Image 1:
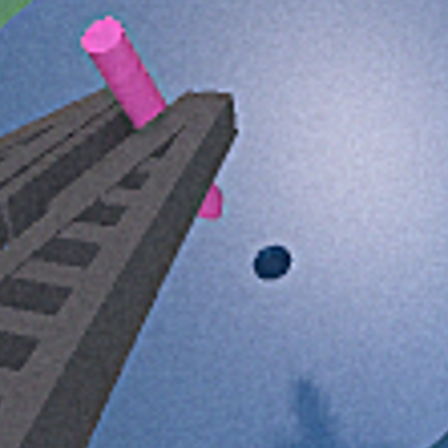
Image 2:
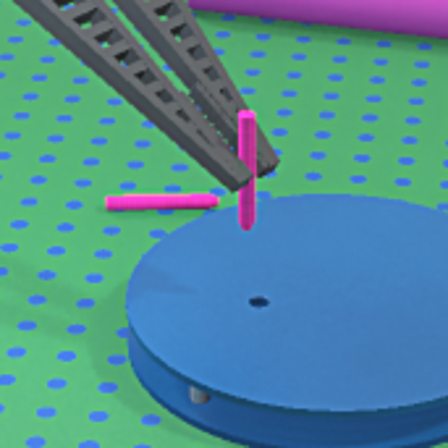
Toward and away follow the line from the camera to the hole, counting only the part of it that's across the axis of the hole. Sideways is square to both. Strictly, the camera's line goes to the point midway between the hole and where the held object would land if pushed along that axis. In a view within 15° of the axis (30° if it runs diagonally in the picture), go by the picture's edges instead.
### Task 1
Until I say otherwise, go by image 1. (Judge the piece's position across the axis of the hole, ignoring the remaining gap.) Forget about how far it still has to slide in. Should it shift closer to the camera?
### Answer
No

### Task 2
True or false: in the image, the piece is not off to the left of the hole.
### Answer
False

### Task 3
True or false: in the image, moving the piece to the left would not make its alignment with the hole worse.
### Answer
False
